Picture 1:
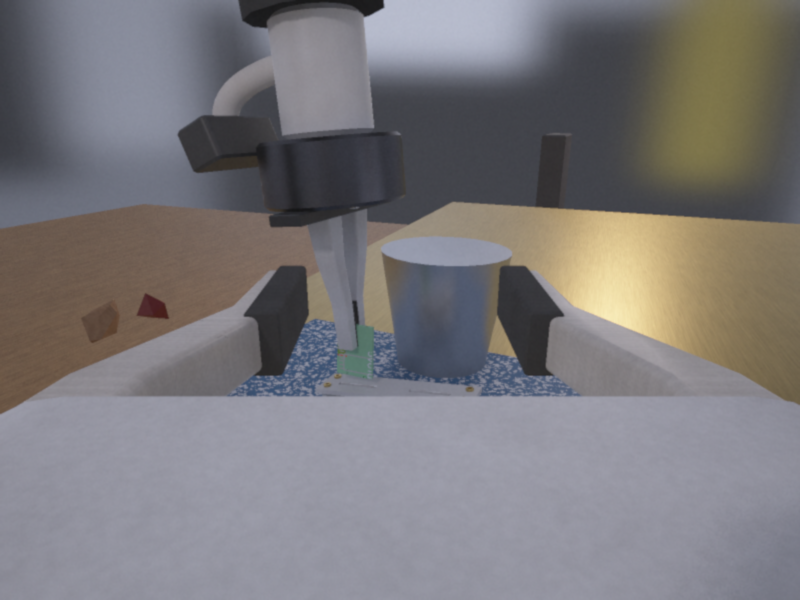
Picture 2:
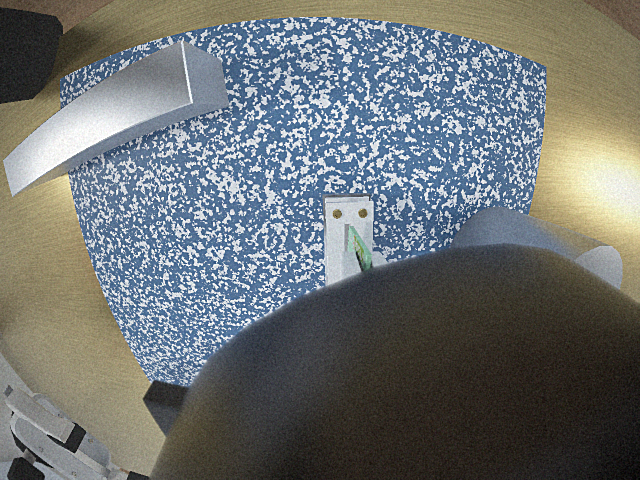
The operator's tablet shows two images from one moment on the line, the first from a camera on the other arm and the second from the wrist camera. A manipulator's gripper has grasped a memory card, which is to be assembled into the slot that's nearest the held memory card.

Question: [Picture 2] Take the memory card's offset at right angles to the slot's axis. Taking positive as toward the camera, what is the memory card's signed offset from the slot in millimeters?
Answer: +1.2 mm
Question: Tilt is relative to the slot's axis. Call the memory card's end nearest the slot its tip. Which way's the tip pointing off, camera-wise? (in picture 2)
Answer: Toward the camera.
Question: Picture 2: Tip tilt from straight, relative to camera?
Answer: 6° toward the camera.
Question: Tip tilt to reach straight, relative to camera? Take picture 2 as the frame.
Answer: 6° away from the camera.
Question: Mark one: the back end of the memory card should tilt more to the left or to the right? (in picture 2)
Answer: left
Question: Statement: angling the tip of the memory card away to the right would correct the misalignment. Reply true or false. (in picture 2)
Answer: true
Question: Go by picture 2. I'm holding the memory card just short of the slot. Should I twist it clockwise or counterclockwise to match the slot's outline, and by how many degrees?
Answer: Counterclockwise, 3 degrees.
